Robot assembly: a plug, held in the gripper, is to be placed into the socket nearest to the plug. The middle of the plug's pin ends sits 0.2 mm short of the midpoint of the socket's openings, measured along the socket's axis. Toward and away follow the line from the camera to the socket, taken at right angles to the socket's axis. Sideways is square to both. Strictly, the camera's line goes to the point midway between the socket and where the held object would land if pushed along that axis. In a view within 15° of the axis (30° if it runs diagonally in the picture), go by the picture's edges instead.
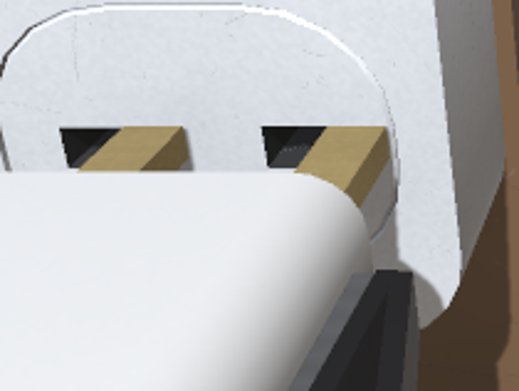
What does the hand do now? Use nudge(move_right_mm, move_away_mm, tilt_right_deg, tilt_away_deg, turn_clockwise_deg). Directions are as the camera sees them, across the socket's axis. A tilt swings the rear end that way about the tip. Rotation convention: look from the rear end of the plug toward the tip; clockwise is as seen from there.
nudge(-4.5, 5.6, 1, 0, 0)
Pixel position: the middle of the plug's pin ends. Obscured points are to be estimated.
x=260, y=139
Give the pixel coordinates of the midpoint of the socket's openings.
x=198, y=147
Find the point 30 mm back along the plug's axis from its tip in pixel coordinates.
x=78, y=359
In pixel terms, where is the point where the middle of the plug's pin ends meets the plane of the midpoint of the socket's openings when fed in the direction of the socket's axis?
x=261, y=137
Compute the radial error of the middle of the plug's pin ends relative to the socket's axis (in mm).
7.2 mm
